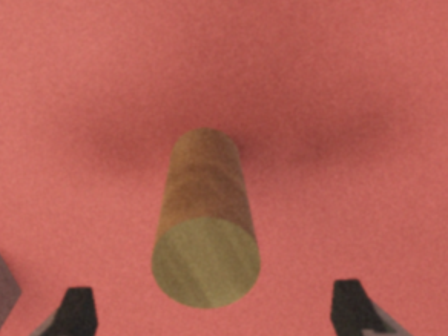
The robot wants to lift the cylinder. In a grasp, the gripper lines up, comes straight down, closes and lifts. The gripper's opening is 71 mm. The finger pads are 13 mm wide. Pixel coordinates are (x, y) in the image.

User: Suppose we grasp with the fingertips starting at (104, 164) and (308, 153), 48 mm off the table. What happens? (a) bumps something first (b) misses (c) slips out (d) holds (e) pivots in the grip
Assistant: c
